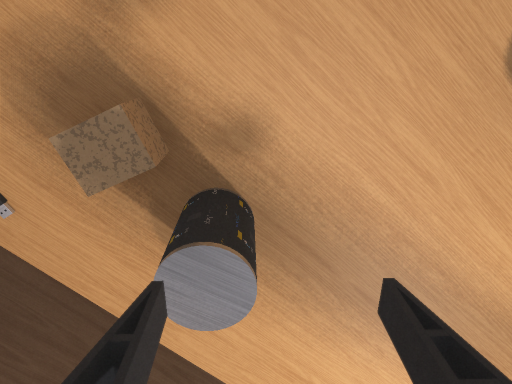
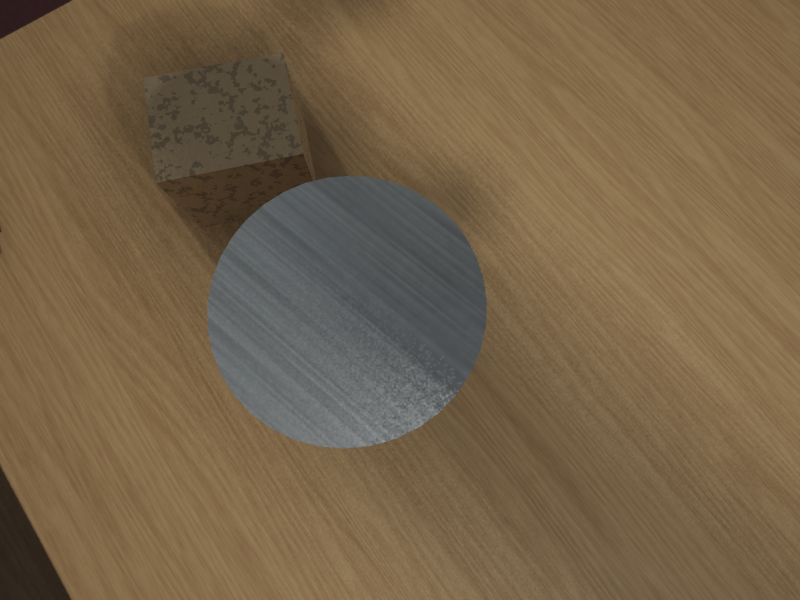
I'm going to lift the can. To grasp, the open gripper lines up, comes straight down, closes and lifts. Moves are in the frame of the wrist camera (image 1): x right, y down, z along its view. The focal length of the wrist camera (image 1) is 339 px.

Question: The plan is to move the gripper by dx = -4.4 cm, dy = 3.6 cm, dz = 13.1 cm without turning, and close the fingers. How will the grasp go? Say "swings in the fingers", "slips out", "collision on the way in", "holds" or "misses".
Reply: holds

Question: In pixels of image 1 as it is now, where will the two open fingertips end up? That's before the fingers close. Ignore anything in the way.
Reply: (154, 291) and (264, 289)
